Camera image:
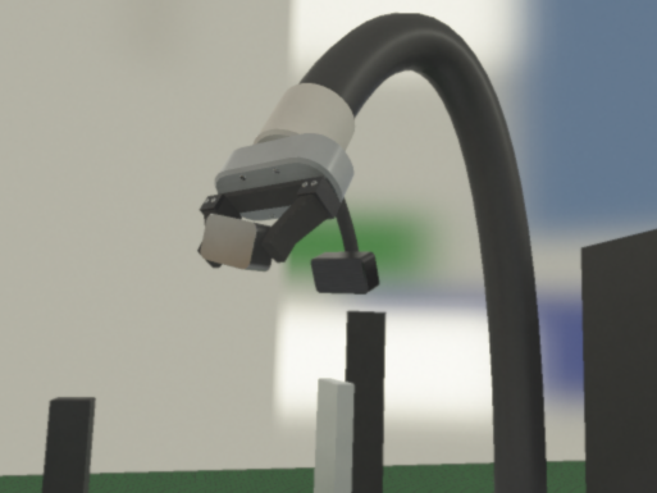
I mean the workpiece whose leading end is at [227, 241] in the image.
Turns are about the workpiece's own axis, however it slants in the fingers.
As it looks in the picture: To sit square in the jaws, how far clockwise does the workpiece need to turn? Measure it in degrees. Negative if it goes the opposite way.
-15
